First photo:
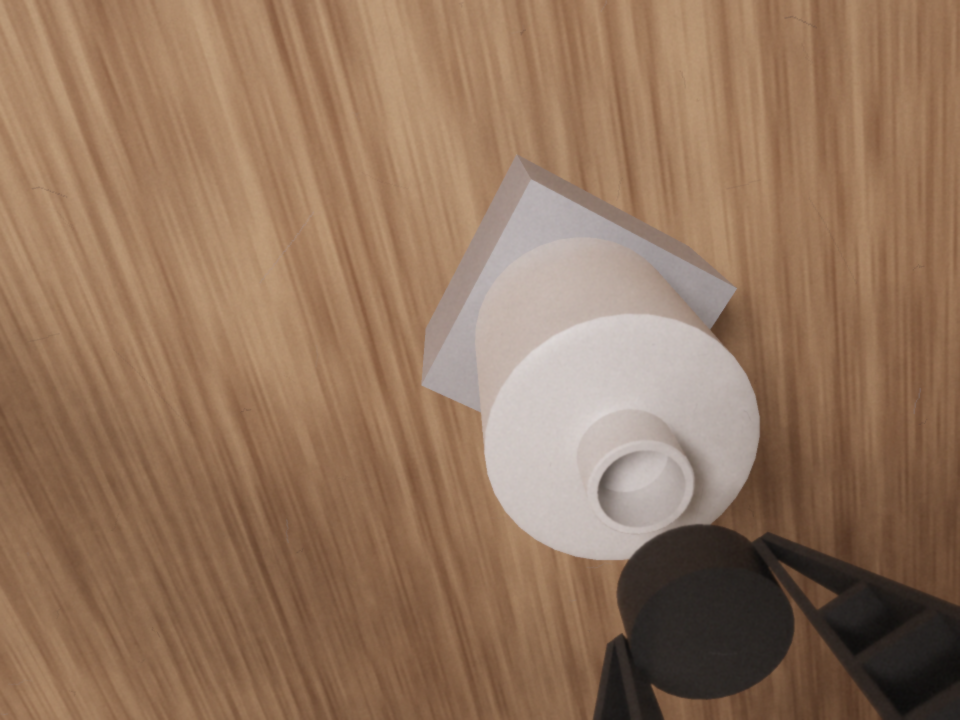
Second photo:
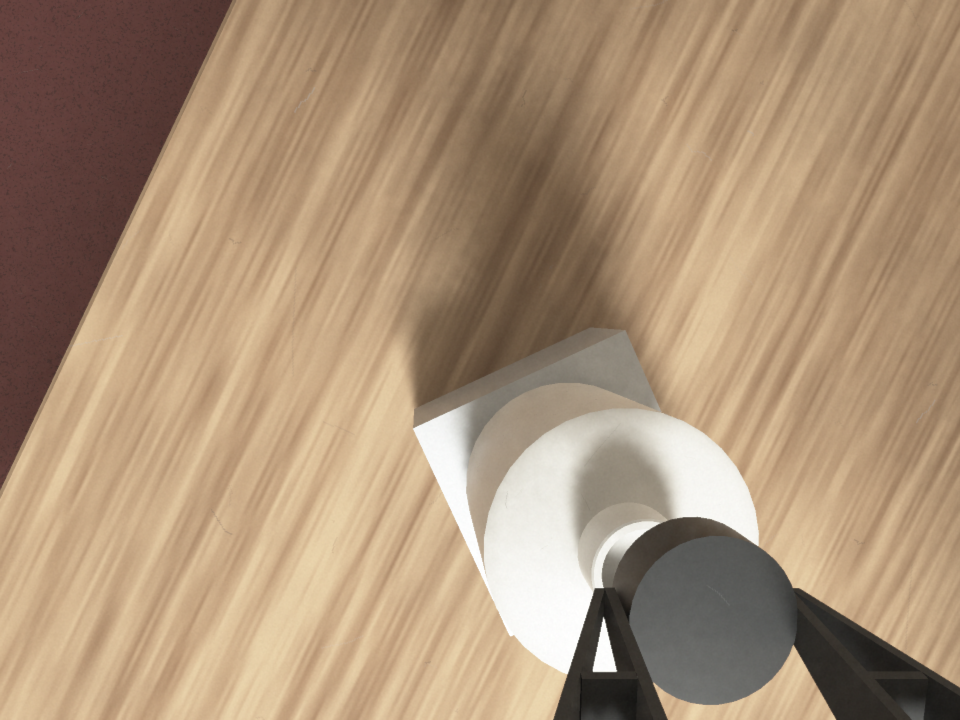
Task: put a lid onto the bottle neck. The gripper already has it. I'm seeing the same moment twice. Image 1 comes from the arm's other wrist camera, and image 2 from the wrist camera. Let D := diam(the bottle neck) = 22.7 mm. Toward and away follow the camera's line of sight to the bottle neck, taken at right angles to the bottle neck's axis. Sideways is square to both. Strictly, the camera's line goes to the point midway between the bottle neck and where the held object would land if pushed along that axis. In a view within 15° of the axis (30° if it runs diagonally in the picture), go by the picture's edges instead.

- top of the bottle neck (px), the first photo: [641, 489]
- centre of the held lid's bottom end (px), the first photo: [691, 587]
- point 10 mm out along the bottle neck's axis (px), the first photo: [652, 516]
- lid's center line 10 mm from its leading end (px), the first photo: [708, 625]
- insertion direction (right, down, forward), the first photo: [-0.04, -0.38, 0.92]
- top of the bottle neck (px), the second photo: [646, 573]
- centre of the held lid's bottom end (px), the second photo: [688, 594]
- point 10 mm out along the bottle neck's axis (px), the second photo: [660, 589]
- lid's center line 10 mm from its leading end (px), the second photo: [708, 615]
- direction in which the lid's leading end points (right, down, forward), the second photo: [-0.07, -0.06, 1.00]
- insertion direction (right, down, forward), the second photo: [-0.07, -0.05, 1.00]
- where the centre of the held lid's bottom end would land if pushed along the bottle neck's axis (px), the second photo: [645, 549]
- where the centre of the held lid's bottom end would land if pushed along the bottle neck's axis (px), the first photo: [655, 505]
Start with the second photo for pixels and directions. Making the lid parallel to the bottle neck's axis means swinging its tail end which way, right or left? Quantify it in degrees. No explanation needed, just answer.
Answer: 0°
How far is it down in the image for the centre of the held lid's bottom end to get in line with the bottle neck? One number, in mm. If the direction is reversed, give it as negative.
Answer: 5.0
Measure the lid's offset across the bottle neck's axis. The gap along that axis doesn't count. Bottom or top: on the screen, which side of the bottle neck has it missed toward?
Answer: top
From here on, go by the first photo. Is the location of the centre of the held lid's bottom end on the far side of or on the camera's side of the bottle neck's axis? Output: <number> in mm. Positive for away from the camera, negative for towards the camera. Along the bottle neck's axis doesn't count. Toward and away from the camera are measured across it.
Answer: 4.9
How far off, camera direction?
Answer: 4.9 mm too far from the camera.
